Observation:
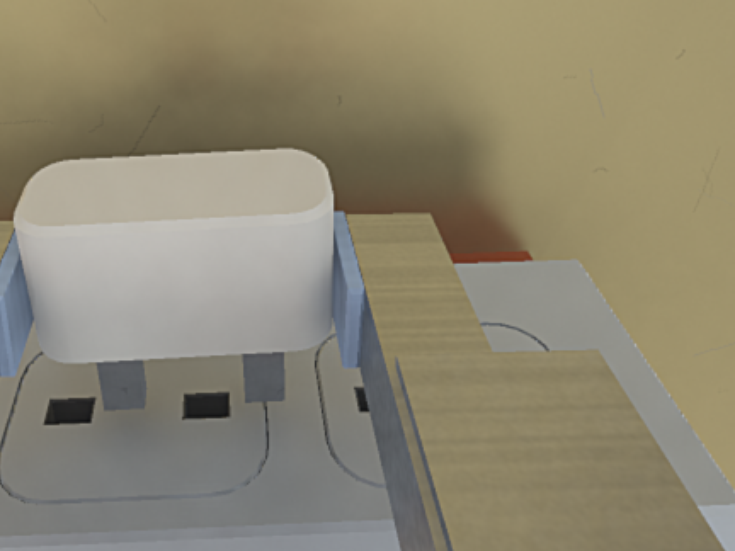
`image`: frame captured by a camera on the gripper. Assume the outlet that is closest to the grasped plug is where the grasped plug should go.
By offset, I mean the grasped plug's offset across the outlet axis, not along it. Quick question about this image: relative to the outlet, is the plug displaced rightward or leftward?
It's displaced rightward.
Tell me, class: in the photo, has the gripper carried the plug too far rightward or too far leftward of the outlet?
It has carried it too far rightward.
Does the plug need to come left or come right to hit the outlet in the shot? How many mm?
Left, 9.2 mm
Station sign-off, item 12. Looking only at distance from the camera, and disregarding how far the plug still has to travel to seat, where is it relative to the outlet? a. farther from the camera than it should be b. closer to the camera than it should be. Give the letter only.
b
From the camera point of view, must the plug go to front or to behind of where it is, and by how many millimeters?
To behind, 2.5 mm
